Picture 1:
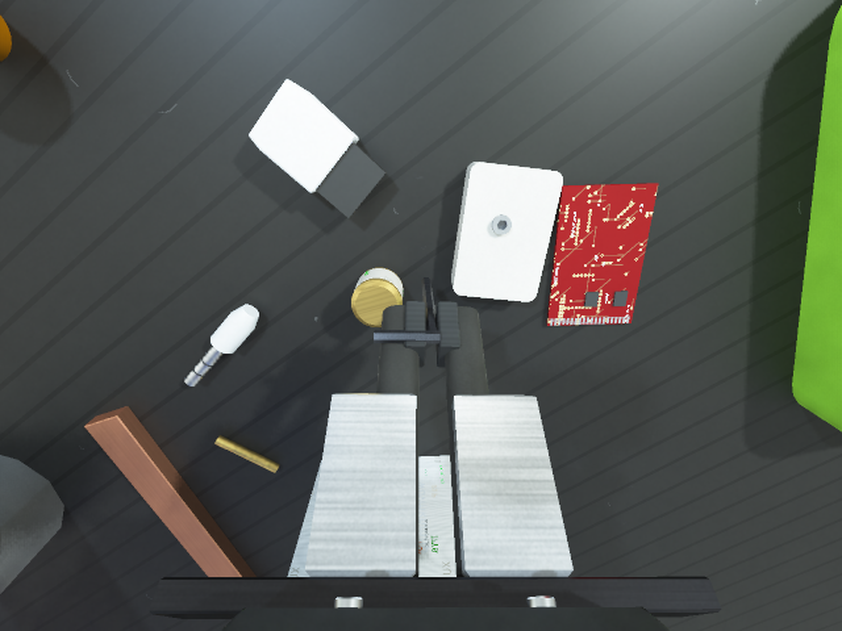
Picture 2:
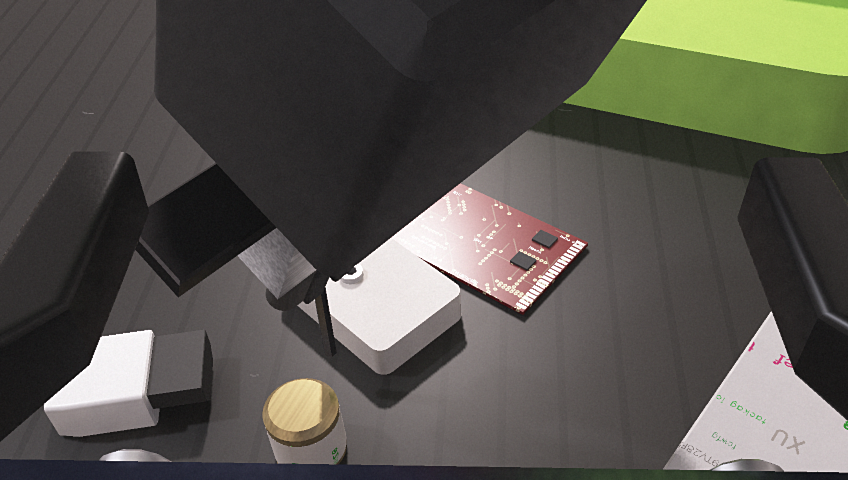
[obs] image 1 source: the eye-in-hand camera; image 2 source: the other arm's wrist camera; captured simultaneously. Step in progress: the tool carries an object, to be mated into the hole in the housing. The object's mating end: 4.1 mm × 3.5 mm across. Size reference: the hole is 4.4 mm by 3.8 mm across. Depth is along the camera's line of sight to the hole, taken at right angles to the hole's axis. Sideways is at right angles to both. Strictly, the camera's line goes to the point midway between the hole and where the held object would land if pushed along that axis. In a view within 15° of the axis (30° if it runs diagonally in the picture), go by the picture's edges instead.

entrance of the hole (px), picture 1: (502, 225)
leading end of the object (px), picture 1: (426, 281)
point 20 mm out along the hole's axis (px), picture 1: (513, 234)
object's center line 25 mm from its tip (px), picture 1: (428, 303)
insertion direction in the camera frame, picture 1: [-0.02, -0.38, 0.92]
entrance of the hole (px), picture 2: (350, 270)
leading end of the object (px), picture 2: (330, 352)
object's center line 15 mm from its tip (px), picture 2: (324, 321)
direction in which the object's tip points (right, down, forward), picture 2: [0.03, 0.71, 0.70]
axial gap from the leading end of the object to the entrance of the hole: 0.41 cm
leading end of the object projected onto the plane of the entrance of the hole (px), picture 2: (332, 360)
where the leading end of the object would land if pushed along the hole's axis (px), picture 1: (425, 278)
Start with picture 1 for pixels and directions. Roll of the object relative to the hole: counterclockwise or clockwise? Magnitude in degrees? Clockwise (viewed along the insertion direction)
5° counterclockwise
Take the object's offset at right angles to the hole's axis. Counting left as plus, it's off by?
38.8 mm
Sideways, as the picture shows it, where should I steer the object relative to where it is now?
Further right
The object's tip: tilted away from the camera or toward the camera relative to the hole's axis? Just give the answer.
toward
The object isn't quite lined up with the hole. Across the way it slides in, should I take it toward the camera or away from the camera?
toward
